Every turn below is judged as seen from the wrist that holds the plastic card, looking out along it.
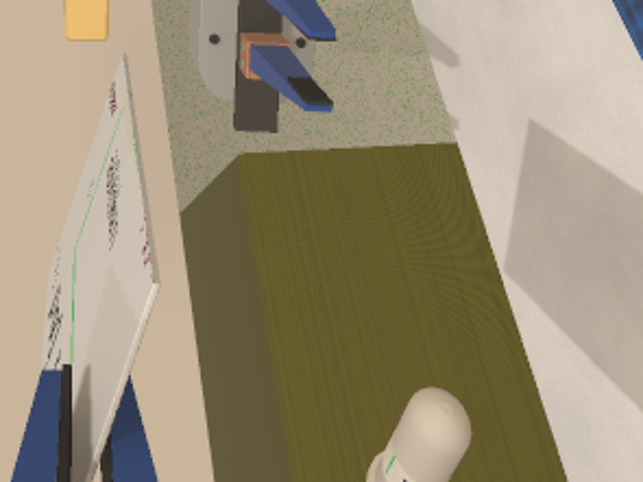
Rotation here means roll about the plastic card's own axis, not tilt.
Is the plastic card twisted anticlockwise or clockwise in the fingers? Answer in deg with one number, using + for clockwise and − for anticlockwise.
19
